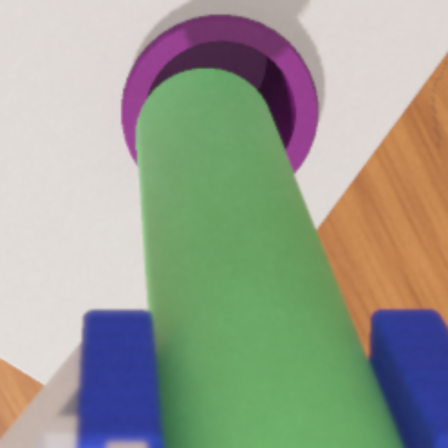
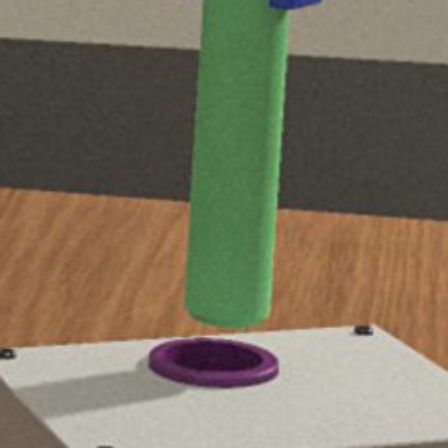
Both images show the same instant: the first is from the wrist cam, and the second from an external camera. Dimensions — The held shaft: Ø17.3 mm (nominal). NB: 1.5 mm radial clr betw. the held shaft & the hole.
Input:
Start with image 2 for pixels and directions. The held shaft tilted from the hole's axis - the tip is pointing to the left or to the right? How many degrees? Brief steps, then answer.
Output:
Tip at [226, 319]
50 mm back along its center line: [241, 75]
If it were straight, that would be at [235, 76]
The difference has a component of 6.3 px to the right
At about 5.02 px/mm, that's 6.3 / 5.02 = 1.3 mm
Its rear end leans asin(1.3 / 50) = 1° that way, so its tip points to the left
=> left, 1°

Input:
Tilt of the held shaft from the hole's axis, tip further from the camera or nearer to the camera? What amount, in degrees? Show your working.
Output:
If it were straight, the held shaft would be seen about 74° from end-on
It's seen about 76° from end-on
Its rear end leans 76 - 74 = 2° further from the camera, so its tip points nearer to the camera
=> nearer, 2°

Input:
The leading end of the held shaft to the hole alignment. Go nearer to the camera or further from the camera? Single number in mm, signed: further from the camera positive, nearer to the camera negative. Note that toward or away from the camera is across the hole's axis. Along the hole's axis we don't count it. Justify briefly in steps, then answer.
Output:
Image 2: tip at [226, 319], hole at [213, 356]
Image 1: tip at [203, 129], hole at [220, 115]
Let g be the gap along the axis, d the offset away from image 2's camera, and s the offset to the right in image 2
s ≈ 2.2 mm
In image 2 it looks 7.5 mm out along the axis: 0.95 g + 0.3 d = 7.5
In image 1 it looks 1.1 mm out along the axis: 0.26 g + 0.94 d + 0.24 s = 1.1
Solving: g = 8.4 mm, d = -1.7 mm
=> 1.7
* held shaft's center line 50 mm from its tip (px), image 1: [240, 295]
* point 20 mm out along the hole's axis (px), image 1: [233, 156]
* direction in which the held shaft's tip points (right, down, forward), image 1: [0.00, -0.26, 0.97]
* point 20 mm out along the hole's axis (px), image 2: [217, 261]
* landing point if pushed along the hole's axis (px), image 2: [224, 359]
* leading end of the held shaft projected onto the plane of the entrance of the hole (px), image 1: [199, 113]

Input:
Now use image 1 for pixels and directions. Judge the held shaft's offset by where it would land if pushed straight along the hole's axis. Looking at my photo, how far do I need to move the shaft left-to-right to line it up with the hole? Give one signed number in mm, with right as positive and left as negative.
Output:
+2.8 mm

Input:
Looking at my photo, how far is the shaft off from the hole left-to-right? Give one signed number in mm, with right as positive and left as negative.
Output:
-2.8 mm
